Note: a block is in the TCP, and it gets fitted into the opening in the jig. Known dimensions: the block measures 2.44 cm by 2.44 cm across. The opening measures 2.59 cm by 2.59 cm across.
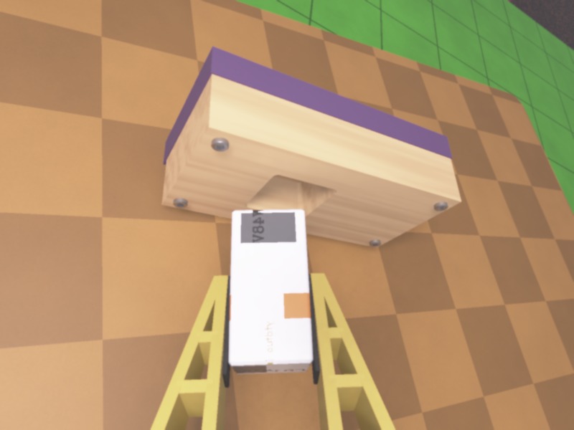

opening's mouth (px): [290, 198]
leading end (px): [268, 224]
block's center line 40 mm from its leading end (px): [270, 337]
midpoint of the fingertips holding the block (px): [269, 282]
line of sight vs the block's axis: 65°
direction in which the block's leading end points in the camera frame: [-0.03, -0.90, 0.44]
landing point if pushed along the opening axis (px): [268, 198]
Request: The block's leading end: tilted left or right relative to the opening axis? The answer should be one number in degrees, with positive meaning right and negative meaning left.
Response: 0
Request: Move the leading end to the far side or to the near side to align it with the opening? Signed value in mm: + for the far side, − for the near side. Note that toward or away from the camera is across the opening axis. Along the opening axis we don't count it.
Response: 0.5
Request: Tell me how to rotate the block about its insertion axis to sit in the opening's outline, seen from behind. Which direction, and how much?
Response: Clockwise, 27 degrees
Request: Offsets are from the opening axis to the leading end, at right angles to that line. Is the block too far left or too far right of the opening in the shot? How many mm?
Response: Left, 8.1 mm
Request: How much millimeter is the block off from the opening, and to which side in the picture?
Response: 8.1 mm to the left
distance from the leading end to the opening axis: 8.1 mm
